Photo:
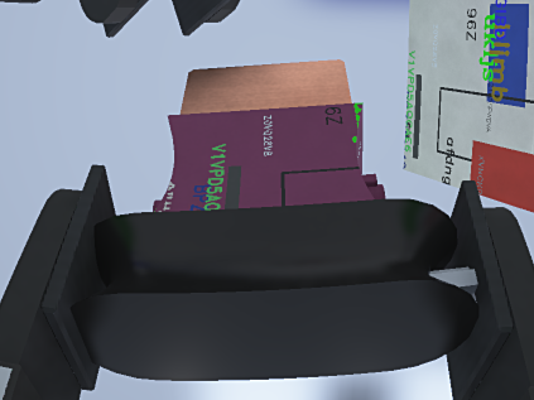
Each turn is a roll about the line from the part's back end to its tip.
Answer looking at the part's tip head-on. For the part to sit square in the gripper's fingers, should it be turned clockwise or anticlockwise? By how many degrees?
anticlockwise, 6°
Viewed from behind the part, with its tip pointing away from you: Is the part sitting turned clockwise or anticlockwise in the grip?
anticlockwise
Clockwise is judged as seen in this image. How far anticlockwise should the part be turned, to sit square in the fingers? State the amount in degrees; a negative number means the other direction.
-6
